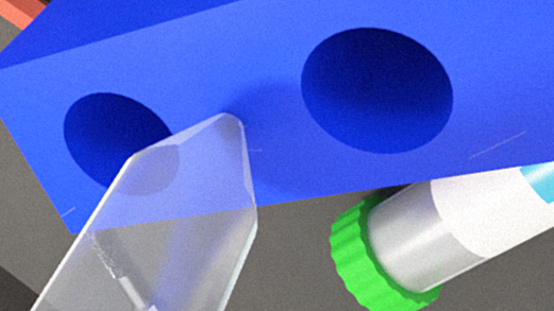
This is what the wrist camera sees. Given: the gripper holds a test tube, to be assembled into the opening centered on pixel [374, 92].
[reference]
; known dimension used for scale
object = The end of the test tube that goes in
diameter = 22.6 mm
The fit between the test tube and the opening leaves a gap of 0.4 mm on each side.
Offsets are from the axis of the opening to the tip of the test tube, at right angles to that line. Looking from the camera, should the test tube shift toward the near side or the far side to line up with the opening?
Near side
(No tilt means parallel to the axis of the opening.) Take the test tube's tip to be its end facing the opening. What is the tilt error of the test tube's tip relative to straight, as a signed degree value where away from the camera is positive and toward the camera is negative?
-2°
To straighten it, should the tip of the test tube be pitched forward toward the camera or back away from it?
The tip should be pitched back away from the camera.
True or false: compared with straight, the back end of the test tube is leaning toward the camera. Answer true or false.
false
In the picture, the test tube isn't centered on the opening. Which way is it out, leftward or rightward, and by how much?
Leftward, 19 mm
